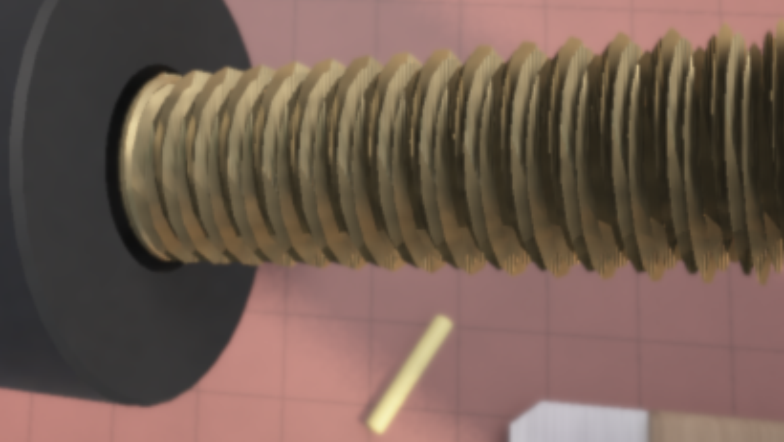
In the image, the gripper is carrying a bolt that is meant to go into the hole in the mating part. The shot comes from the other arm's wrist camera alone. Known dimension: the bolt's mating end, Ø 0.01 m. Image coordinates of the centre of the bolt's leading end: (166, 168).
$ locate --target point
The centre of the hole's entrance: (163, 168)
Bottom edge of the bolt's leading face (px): (168, 260)
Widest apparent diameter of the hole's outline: 209 px
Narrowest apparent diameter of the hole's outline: 110 px
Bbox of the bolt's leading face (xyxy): [115, 77, 211, 260]
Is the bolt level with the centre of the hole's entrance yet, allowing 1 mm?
Yes
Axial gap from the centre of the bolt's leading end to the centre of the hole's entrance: 0.2 mm
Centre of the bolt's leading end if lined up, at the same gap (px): (166, 168)
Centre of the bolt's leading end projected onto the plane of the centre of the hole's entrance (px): (163, 168)
